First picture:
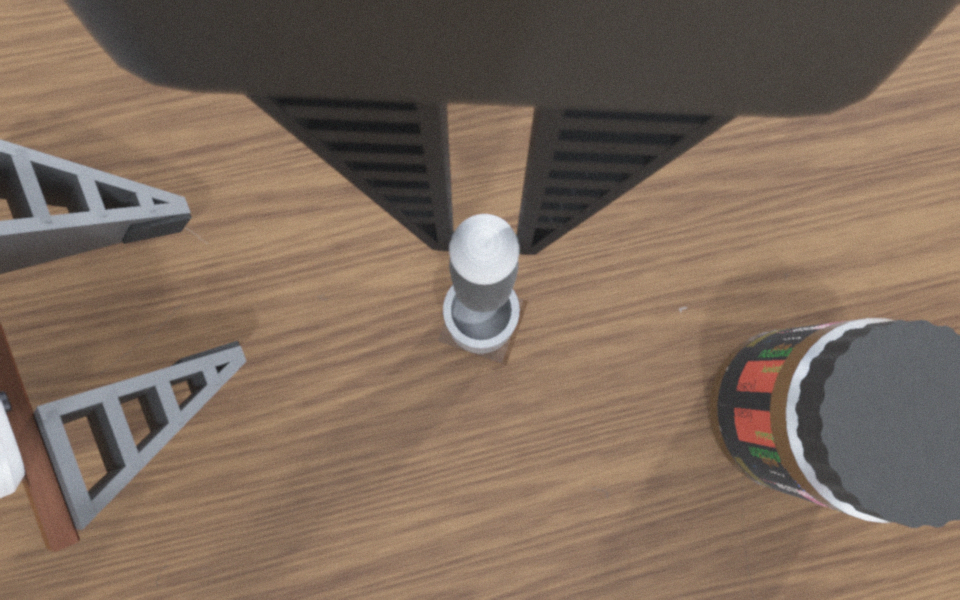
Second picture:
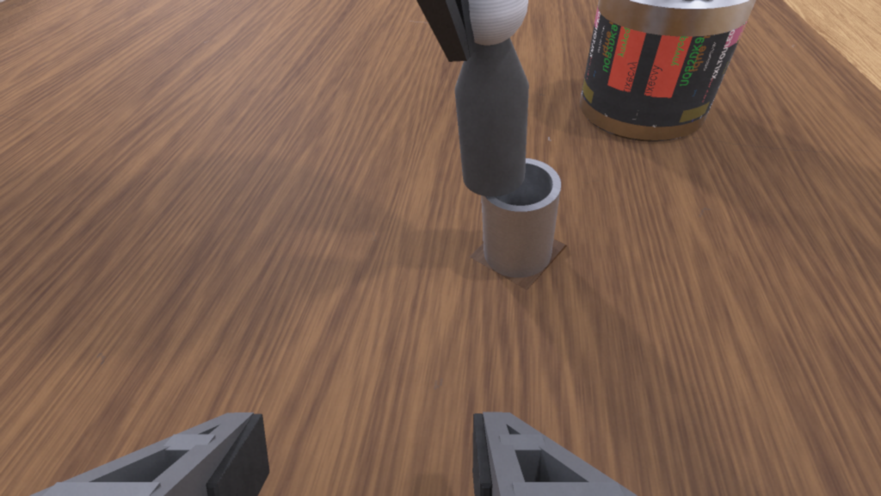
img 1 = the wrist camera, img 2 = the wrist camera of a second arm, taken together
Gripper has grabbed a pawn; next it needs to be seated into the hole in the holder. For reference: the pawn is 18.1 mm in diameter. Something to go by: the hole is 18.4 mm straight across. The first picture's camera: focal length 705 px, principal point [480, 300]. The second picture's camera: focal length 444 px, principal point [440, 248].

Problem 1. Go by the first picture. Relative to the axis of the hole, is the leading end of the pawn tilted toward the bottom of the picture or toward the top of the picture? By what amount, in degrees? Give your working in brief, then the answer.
Leading end at [483, 282]
50 mm back along its center line: [484, 248]
If it were straight, that would be at [484, 249]
The difference has a component of 1.3 px toward the top of the picture
At about 4.24 px/mm, that's 1.3 / 4.24 = 0.3 mm
Its back end leans asin(0.3 / 50) = 0° that way
So: 0 degrees

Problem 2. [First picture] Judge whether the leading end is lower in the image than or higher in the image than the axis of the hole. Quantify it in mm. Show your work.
Leading end at [483, 282], hole at [481, 309]
Gap along the axis ≈ 0.2 mm
Pushed straight in, it lands at [483, 282]
Its miss has a component of 27.0 px toward the top of the picture
Scale that way ≈ 3.29 px/mm
Offset = 27.0 / 3.29 = 8.2 mm
So: higher, 8.2 mm
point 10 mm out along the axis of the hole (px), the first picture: [481, 305]
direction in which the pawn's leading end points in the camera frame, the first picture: [0.00, 0.14, 0.99]
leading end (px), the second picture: [493, 176]
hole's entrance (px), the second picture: [520, 183]
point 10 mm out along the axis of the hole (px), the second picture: [521, 155]
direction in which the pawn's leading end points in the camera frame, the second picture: [0.11, 0.64, 0.76]
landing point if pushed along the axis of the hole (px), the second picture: [493, 177]

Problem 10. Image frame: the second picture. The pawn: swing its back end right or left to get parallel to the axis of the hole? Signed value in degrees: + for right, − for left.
0
